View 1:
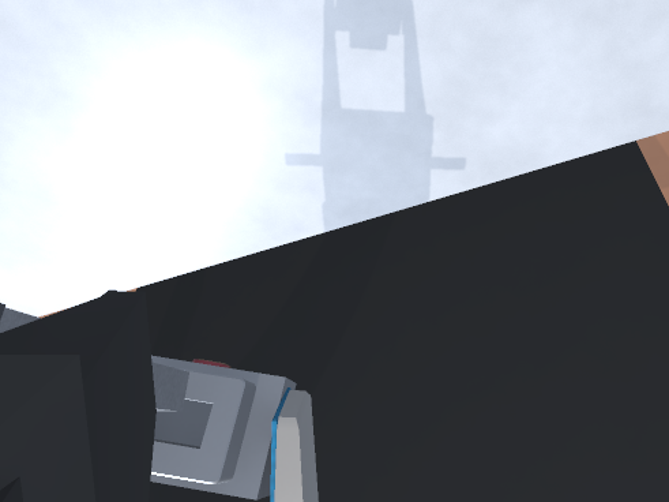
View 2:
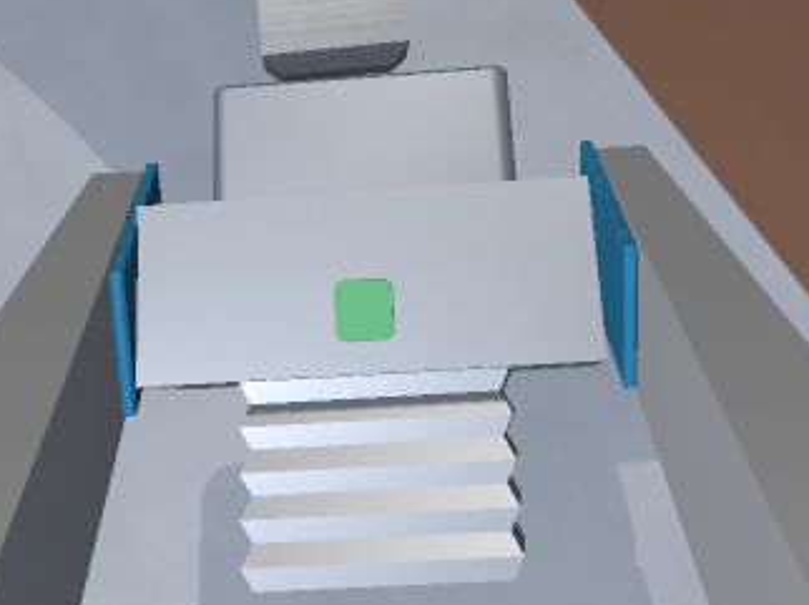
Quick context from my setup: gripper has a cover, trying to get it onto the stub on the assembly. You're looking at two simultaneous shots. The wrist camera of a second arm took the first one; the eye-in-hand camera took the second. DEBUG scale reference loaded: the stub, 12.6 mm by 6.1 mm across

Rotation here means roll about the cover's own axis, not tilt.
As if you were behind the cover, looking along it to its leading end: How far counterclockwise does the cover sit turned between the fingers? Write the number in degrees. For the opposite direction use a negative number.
6
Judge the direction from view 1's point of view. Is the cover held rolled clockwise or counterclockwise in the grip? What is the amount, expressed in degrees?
Clockwise, 6°
